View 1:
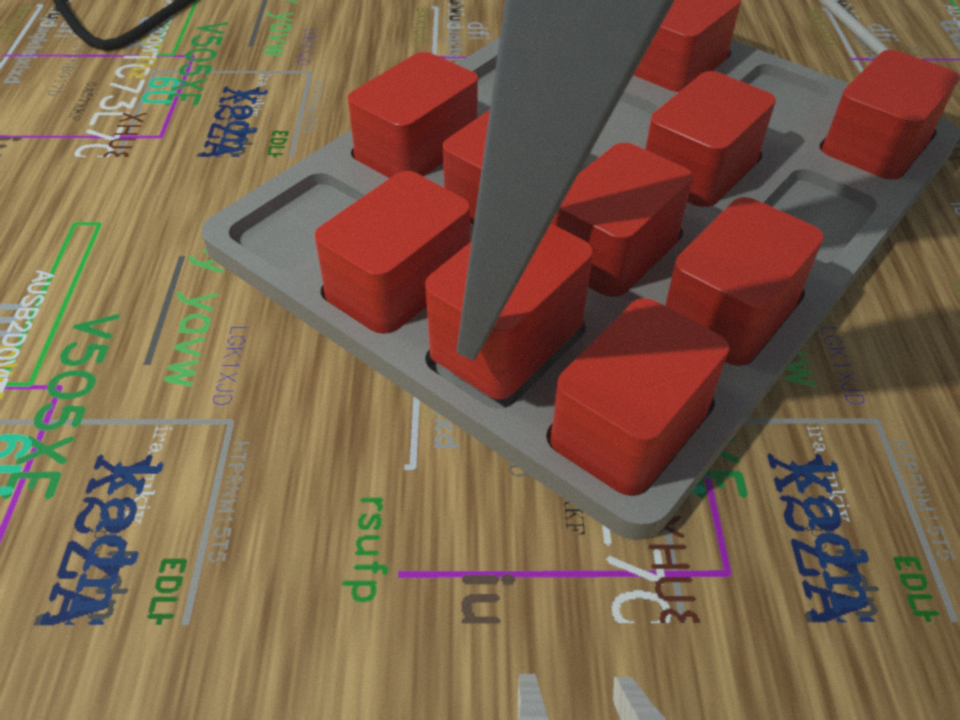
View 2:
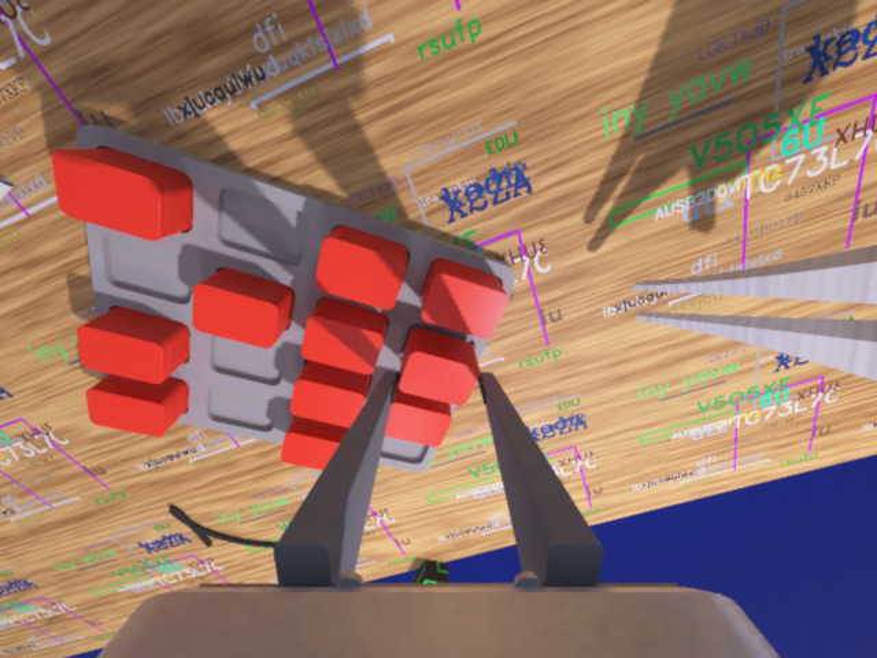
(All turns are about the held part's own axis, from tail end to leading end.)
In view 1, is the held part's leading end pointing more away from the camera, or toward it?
away
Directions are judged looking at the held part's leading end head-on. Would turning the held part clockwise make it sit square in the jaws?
yes
